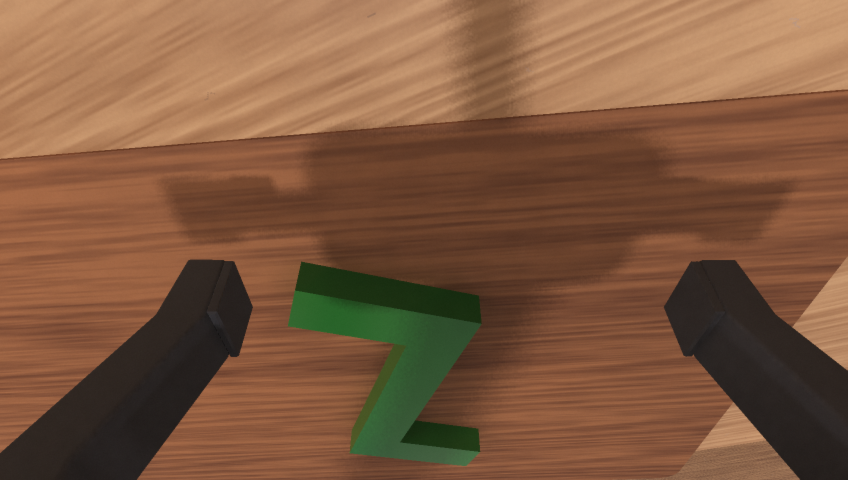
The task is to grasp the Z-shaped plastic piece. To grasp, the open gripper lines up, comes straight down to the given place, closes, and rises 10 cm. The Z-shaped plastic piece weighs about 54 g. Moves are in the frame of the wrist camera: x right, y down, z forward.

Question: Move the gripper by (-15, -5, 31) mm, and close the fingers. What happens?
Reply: The fingers miss it, and close on air.
